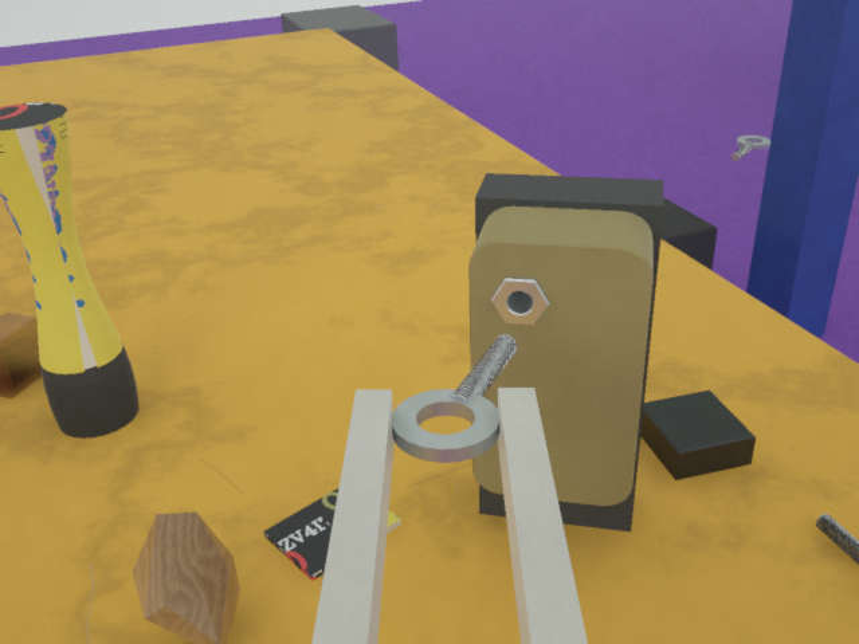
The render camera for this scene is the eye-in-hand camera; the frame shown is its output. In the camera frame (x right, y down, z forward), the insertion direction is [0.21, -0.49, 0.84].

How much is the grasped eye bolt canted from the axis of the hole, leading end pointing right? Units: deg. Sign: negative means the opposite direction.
+12.1
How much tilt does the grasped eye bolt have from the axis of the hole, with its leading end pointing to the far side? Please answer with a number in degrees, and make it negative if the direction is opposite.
+0.2
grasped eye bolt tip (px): (506, 344)
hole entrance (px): (519, 303)
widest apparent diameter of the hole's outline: 26 px
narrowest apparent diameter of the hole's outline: 22 px
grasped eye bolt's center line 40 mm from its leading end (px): (425, 451)
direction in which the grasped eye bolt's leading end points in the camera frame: [0.41, -0.43, 0.81]
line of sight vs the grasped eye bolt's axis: 34.1°
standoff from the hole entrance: 20.1 mm
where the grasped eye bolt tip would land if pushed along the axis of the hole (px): (518, 298)
